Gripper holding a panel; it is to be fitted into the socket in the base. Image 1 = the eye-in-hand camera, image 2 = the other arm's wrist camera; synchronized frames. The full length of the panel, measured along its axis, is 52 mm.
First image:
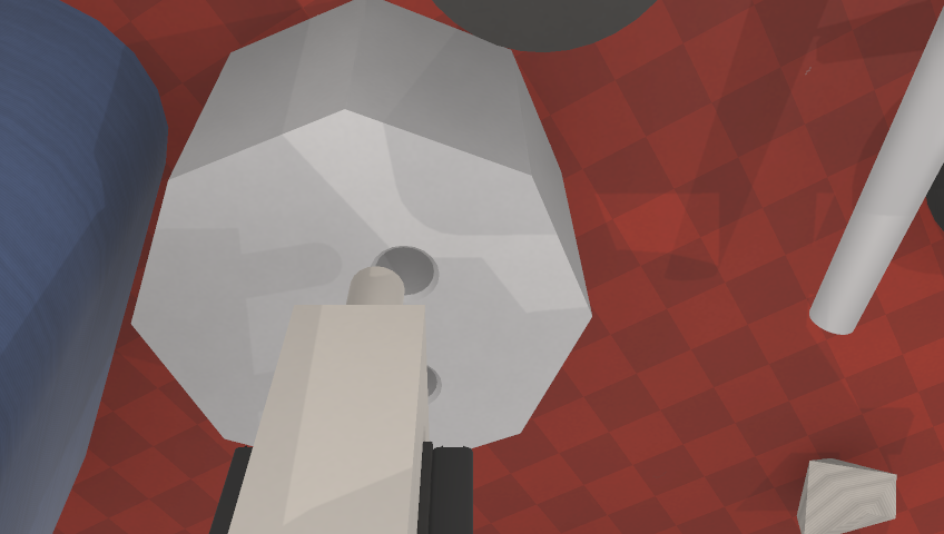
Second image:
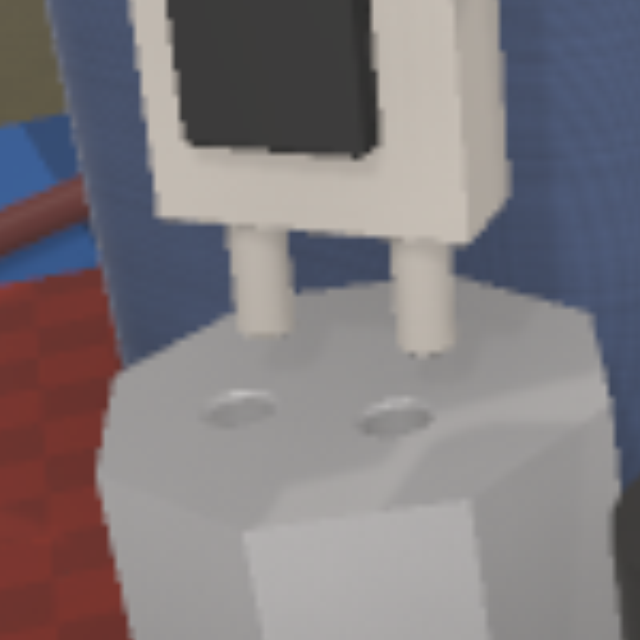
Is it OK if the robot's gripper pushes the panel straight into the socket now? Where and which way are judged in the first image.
Not yet. Swing the panel's back end 3 degrees away from the camera, pivoting on its tip. Move the panel 0.30 cm right and 0.34 cm away from the camera. Then guide it straight in.
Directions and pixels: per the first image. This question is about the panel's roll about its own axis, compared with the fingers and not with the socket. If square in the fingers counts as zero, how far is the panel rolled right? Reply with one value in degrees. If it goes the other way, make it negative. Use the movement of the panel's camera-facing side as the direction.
0
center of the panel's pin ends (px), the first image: [381, 350]
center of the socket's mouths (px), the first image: [407, 332]
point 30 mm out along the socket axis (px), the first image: [398, 517]
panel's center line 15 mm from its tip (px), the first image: [370, 436]
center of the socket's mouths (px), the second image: [316, 412]
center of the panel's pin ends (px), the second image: [347, 337]
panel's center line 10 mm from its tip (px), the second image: [338, 252]
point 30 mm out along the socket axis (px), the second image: [272, 155]
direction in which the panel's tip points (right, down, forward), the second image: [0.03, 0.90, 0.43]
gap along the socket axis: 0.80 cm
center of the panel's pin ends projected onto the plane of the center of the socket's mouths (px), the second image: [357, 402]
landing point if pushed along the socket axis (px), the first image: [385, 310]
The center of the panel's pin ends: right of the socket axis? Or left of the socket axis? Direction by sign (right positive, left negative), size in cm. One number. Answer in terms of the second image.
0.45
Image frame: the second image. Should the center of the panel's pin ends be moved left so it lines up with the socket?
yes
